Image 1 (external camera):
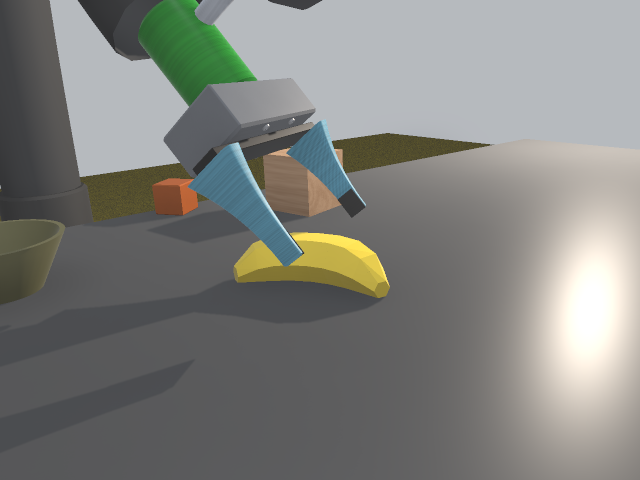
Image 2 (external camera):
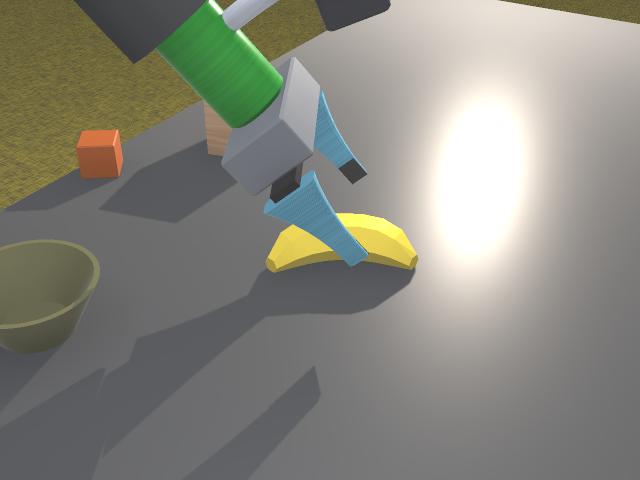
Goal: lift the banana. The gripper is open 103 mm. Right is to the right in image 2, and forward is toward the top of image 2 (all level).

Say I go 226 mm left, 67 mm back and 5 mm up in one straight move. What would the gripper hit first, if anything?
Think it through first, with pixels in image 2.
Path of the gripper's tip: (360, 215) to (3, 263)
Height above the table: 33 mm to 38 mm
After 161 mm, a finger hits the bowl at (86, 295).
Answer: The bowl
